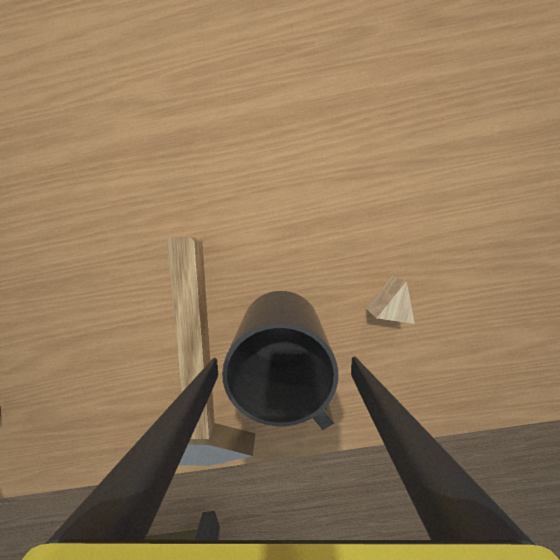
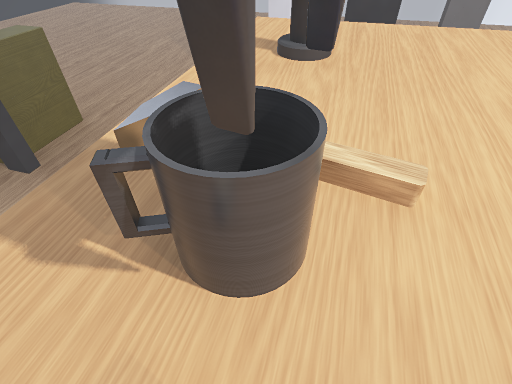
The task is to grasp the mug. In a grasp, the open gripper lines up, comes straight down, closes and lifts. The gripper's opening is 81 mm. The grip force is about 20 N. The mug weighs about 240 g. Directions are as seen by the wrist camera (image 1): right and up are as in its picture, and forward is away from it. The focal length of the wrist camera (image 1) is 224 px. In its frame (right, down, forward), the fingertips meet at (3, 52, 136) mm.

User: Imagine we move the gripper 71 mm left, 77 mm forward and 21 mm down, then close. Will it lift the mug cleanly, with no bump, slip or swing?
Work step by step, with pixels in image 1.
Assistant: Open fingertips: (165, 358) and (250, 357)
Their height above the table: 43 mm
Way in: clear.
The fingers overlap it by 45 mm from their tips.
Width at the pads: 4 mm
Once gripped, the pads press on it about 10° from head-on.
Weight: about 240 g
Center of mass: (284, 348), 43 mm horizontally from the middle of where it's gripped
The pads can hold that.
Answer: Yes.

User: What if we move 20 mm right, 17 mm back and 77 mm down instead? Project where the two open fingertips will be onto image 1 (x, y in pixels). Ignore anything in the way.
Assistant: (246, 523) and (399, 523)

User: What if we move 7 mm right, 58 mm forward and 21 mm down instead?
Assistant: (244, 364) and (337, 363)

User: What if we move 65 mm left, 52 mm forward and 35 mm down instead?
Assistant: (157, 383) and (253, 383)

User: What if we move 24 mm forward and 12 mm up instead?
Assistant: (227, 337) and (340, 336)

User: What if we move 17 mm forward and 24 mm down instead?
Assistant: (224, 392) and (343, 391)

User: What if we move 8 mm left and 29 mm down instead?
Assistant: (205, 413) and (338, 413)

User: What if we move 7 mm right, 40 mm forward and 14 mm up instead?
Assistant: (240, 329) and (343, 328)
